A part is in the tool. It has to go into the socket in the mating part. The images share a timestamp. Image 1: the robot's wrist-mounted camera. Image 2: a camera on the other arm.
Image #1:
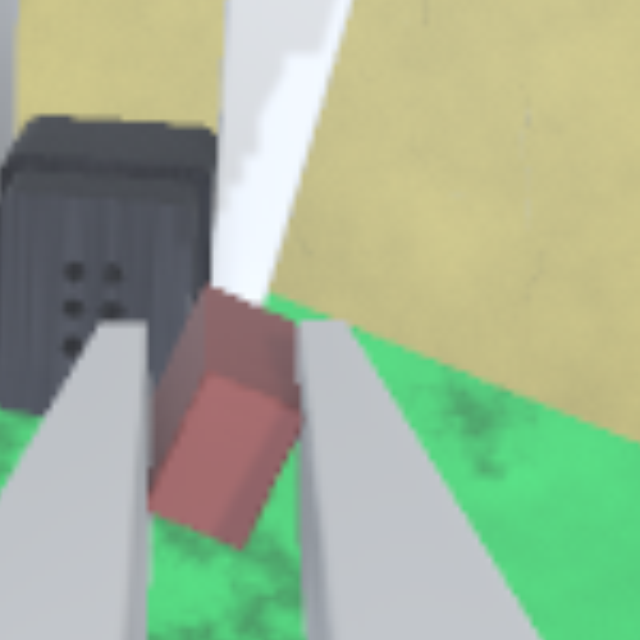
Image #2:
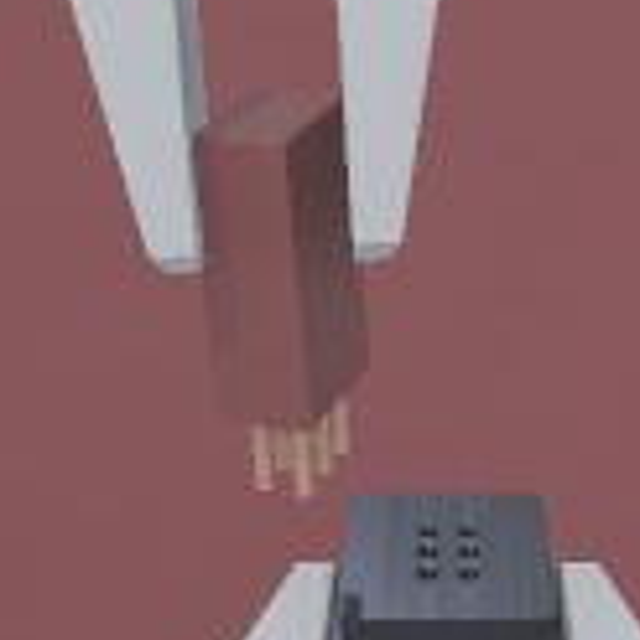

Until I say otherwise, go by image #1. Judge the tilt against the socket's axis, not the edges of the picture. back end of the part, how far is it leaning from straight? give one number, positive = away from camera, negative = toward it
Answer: -3.1°
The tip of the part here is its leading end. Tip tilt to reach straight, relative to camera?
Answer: 3.1° toward the camera.
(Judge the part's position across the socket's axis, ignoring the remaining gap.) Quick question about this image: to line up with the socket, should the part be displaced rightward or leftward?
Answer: It should be displaced leftward.
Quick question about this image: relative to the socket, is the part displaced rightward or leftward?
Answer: It's displaced rightward.
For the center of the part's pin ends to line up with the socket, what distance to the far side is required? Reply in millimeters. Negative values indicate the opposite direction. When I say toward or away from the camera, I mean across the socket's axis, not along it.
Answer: 3.1
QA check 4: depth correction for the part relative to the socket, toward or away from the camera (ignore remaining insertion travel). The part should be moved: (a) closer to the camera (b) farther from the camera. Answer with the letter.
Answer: b
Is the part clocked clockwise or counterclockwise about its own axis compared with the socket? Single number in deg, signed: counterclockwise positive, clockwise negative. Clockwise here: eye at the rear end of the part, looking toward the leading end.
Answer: -20.5
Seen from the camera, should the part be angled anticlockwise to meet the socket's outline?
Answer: Yes
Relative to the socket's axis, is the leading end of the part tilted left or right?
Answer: Left
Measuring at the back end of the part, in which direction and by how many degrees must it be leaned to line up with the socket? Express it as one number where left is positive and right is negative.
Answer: +2.3°
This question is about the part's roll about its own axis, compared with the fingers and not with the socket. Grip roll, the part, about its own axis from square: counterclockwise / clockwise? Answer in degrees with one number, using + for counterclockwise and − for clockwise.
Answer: -24.5
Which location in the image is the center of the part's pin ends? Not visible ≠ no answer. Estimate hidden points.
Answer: [220, 339]
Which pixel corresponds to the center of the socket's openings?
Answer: [92, 310]
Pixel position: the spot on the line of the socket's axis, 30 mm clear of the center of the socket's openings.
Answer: [53, 435]
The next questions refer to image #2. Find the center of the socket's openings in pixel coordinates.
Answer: [447, 552]
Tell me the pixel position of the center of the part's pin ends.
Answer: [303, 468]
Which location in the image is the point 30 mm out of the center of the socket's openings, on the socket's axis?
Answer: [447, 219]
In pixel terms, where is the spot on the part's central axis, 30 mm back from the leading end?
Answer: [269, 122]
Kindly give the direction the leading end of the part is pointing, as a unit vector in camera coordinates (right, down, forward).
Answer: [0.05, 0.88, 0.47]
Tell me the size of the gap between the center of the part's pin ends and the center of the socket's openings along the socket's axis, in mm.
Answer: 8.8 mm
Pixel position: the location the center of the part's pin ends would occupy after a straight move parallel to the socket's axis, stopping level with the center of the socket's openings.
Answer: [308, 559]
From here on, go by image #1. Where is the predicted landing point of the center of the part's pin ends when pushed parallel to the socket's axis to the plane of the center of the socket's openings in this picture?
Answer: [224, 306]
